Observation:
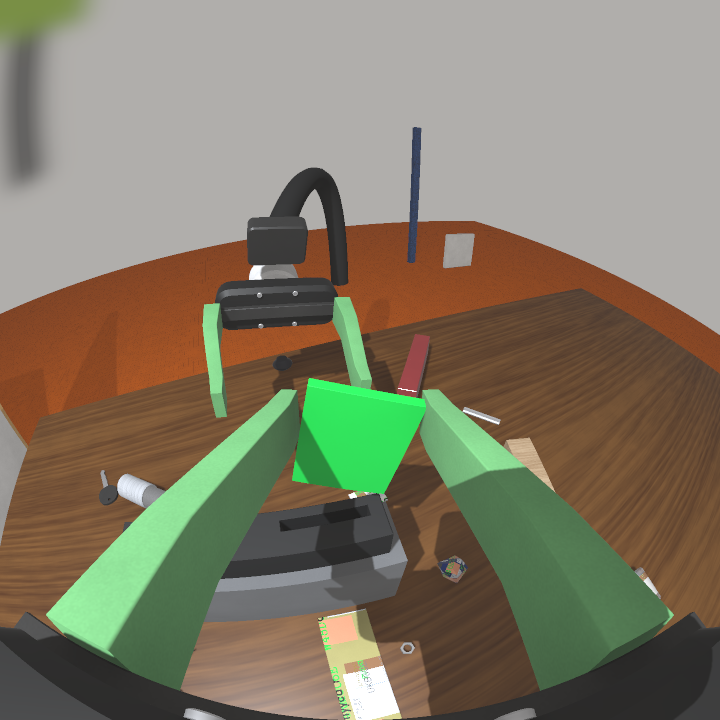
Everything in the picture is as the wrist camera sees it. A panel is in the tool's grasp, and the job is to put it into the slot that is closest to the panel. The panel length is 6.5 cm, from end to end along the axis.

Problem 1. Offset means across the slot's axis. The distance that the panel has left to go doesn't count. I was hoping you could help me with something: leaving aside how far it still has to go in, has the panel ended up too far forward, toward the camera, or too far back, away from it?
back
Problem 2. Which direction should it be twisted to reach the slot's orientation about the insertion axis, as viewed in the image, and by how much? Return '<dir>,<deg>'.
counterclockwise,14
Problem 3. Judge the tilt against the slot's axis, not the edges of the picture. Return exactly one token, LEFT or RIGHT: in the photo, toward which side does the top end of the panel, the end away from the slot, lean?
RIGHT
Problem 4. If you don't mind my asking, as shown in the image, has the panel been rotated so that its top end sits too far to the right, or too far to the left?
Its top end sits 13° too far to the right.
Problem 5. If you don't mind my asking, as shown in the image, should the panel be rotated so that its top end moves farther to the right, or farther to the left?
Its top end should move 13° farther to the left.
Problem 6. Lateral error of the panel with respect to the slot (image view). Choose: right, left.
Right
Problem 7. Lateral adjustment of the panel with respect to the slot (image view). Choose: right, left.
Left
